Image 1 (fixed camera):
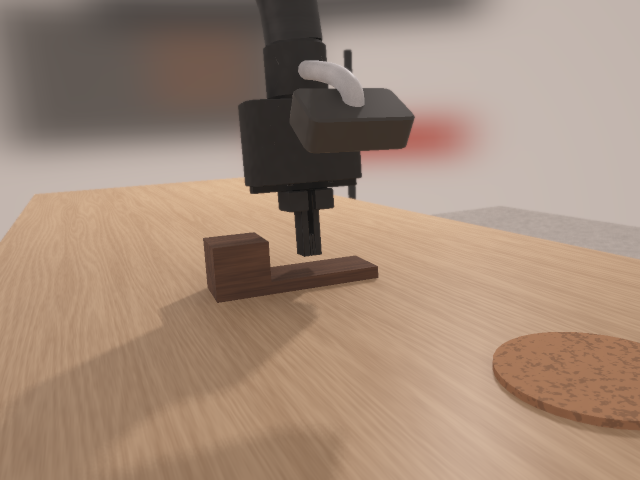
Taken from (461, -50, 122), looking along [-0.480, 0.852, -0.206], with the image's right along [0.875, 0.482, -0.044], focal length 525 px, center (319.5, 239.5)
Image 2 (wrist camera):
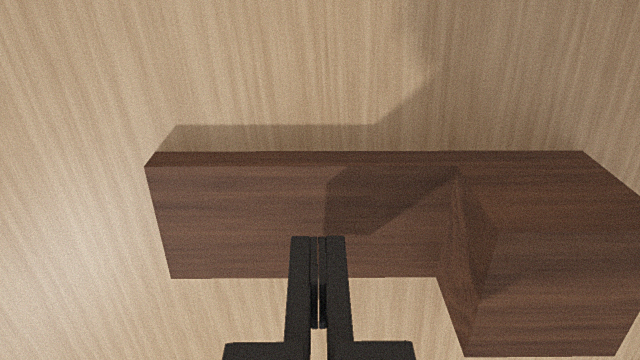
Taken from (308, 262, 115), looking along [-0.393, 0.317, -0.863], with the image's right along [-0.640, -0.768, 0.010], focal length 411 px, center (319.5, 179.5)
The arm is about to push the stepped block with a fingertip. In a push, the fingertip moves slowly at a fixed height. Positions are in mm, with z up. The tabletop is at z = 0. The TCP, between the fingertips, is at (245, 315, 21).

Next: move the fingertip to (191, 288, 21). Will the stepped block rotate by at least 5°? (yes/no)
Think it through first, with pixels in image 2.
The push goes from (318, 259) to (485, 315).
In image 2, it goes mostly right.
The center of mass is at (445, 237). Projected to the push's height, it's at (450, 249).
The push's line passes below the center of mass.
Pushing right, below the center of mass, turns it counterclockwise.
Answer: yes

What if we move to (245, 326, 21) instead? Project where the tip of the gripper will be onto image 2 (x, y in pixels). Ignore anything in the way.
(289, 278)

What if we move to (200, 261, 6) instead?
(530, 227)

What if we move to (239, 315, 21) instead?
(331, 271)

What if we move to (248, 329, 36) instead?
(270, 316)

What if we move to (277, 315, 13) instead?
(244, 172)
